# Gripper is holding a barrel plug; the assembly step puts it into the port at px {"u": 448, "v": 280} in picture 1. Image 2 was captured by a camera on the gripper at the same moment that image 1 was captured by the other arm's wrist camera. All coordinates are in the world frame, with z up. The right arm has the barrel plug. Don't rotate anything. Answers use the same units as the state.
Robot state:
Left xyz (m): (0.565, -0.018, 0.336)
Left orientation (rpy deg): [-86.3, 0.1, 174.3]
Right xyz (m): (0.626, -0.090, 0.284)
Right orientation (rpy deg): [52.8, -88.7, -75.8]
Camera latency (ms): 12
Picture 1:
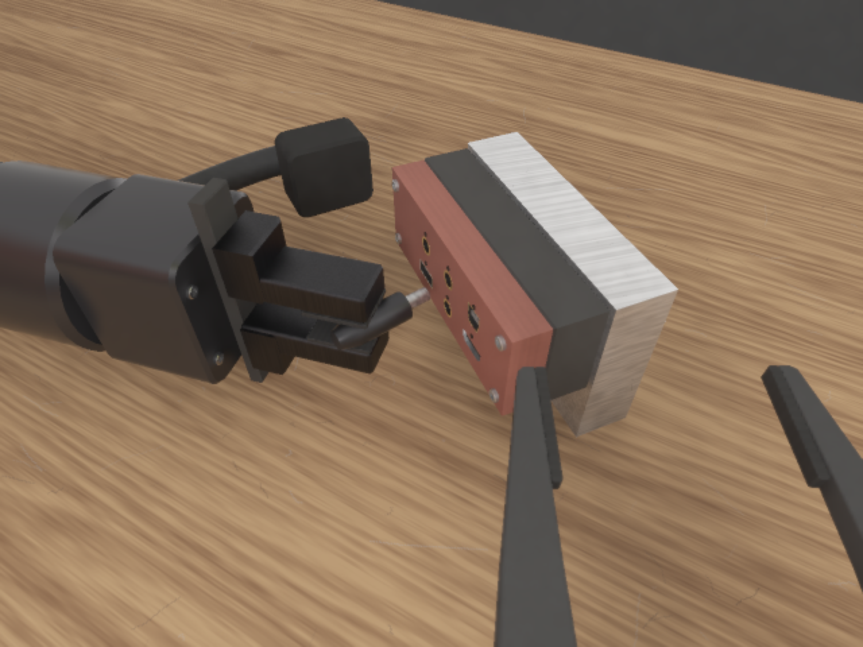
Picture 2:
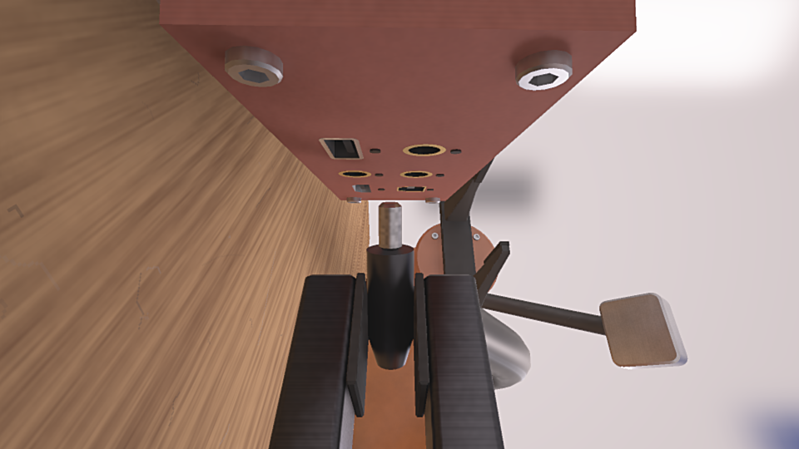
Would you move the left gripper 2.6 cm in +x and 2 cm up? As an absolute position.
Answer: (0.591, -0.018, 0.356)

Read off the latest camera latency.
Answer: 12 ms
